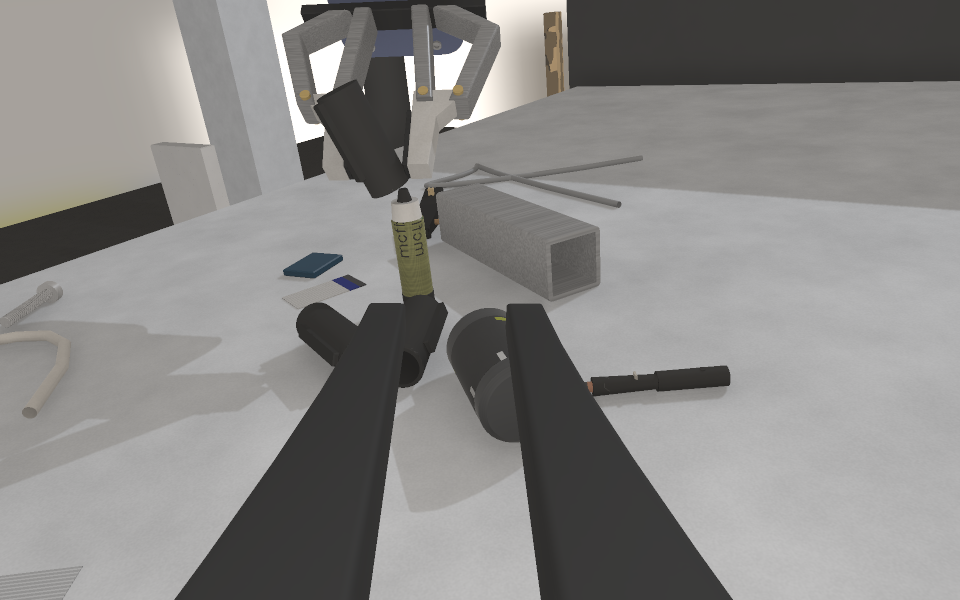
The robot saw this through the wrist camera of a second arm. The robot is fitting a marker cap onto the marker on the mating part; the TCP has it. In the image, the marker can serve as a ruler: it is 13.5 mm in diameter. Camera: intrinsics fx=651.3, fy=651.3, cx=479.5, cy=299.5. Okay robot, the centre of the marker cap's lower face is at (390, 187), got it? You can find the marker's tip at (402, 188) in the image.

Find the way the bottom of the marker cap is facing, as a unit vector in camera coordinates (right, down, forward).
[0.42, 0.79, 0.44]

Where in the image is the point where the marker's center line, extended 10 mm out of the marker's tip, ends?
(399, 166)

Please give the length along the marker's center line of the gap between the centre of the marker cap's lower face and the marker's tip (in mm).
3.1 mm

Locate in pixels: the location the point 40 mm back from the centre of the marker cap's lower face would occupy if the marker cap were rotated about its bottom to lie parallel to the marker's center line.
(375, 90)

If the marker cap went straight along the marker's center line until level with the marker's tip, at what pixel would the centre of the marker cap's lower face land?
(391, 194)

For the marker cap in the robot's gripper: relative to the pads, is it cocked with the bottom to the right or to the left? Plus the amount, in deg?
right, 22°

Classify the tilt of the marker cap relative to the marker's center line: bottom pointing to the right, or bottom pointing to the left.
right

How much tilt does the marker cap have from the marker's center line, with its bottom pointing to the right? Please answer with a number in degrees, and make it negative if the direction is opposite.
20

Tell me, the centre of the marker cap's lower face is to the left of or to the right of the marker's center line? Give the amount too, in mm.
left, 5.2 mm

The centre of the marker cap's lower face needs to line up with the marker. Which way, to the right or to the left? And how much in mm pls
right, 5.2 mm

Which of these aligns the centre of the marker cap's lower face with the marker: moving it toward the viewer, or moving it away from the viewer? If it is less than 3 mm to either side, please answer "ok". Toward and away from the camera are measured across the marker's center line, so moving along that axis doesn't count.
away

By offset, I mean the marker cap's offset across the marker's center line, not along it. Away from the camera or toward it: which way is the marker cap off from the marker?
toward

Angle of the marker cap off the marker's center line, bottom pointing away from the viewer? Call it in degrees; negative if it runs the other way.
1

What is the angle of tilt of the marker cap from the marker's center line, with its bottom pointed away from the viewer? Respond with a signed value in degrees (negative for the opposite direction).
1

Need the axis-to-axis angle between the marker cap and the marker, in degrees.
20°
